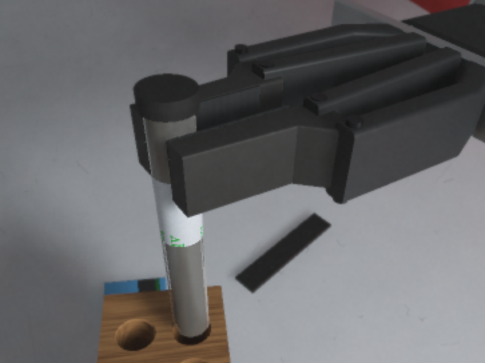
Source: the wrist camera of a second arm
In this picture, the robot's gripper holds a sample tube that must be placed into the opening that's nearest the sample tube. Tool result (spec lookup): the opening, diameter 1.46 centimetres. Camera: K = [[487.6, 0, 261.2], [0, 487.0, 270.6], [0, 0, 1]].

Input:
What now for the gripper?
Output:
It's lined up and straight, so guide it straight in.
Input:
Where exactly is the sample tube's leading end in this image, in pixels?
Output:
(191, 324)
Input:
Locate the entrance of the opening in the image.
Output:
(191, 329)
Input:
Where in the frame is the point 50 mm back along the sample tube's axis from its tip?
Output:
(181, 225)
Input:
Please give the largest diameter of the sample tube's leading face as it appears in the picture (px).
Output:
32 px
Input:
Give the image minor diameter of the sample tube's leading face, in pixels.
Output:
24 px
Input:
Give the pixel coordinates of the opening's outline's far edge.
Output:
(189, 315)
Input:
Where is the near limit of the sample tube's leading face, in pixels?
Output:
(193, 336)
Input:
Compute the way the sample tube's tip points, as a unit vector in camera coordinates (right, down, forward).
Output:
[-0.03, 0.70, 0.71]
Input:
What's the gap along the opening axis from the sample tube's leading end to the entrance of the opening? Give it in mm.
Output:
3 mm
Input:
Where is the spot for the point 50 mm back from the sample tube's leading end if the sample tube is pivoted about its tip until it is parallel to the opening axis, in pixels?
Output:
(181, 225)
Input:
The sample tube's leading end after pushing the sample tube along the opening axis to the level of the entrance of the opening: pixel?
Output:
(192, 328)
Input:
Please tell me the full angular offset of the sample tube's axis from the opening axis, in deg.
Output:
0 degrees
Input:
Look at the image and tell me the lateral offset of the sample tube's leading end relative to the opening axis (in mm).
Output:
0 mm
